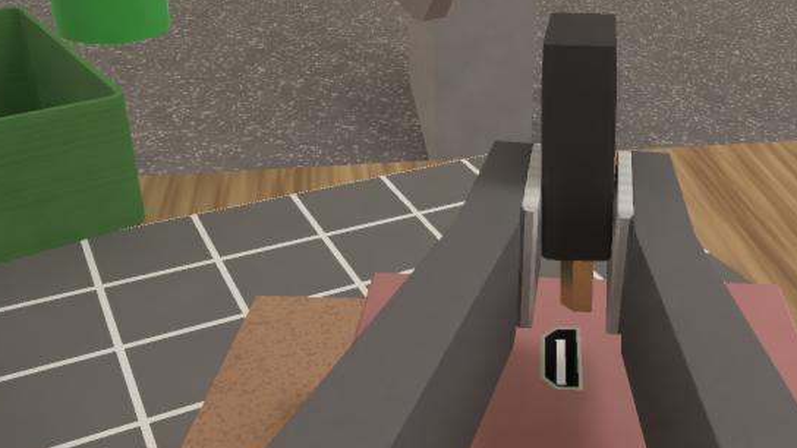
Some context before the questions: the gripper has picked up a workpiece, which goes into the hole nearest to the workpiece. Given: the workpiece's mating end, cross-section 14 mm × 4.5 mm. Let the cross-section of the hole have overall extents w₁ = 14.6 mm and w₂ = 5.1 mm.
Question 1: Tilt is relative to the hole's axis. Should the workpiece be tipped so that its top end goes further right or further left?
right

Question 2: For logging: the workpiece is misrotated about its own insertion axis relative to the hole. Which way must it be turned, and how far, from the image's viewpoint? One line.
counterclockwise 4 degrees

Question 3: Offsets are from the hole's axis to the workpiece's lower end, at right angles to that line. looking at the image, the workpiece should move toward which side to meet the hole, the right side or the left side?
the left side

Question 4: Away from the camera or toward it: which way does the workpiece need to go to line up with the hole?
away

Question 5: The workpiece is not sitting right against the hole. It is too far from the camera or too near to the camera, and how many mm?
Too near to the camera, by 3 mm.

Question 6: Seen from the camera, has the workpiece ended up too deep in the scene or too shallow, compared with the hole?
Too shallow

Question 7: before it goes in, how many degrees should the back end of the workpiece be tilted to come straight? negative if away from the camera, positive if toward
+3°

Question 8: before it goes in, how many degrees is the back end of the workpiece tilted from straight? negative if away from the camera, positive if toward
-3°
